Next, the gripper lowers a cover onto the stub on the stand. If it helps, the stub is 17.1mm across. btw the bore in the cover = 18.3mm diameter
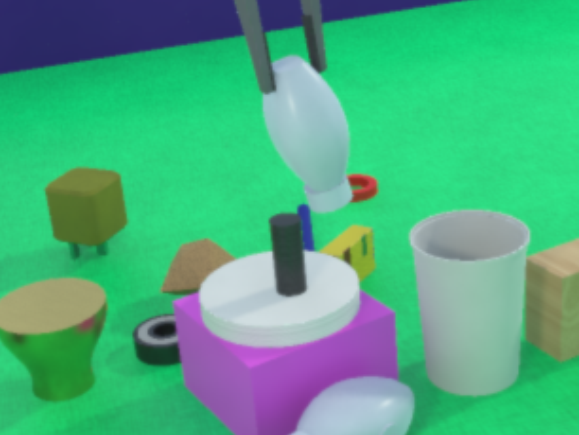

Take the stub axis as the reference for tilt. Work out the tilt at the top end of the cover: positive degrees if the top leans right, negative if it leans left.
-12°
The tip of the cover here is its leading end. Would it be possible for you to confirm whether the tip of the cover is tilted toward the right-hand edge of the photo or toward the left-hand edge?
It is tilted toward the right-hand edge.
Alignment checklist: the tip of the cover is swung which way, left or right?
right
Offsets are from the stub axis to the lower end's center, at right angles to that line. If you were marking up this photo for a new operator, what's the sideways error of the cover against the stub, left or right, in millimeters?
Right, 25.2 mm
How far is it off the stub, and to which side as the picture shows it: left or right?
25.2 mm to the right
